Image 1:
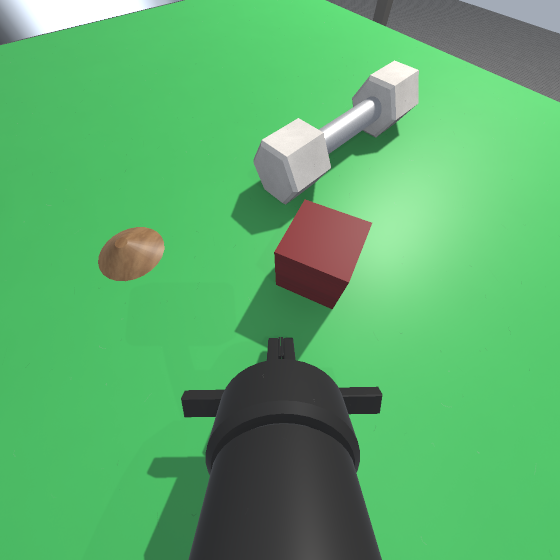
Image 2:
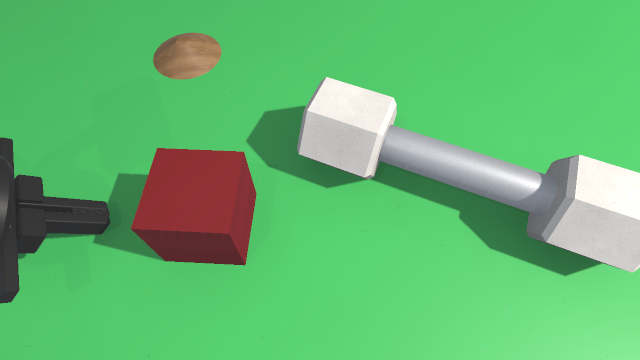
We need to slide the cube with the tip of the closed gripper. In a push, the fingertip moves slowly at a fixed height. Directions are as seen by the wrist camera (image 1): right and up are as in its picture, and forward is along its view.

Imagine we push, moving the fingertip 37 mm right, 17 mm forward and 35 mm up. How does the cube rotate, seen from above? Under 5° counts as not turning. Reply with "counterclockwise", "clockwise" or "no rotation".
counterclockwise

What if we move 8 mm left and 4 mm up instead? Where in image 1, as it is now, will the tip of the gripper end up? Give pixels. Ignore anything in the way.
[270, 339]

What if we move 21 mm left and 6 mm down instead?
[251, 352]

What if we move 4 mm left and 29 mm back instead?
[274, 358]
